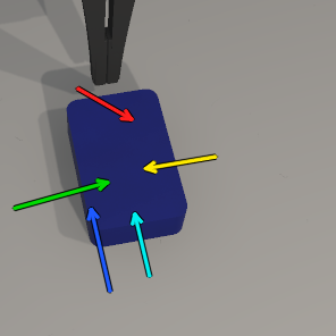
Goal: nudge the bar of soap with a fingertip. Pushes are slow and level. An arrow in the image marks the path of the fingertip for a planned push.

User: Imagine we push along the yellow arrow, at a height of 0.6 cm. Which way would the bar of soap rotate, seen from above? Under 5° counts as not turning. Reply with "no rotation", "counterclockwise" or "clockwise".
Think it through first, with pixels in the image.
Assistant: The push goes from (215, 156) to (145, 168).
In the image, it goes mostly left.
The center of mass is at (124, 166). Projected to the push's height, it's at (123, 171).
The push's line passes through the center of mass.
Pushing left, through the center of mass, slides it with almost no turn.
Answer: no rotation
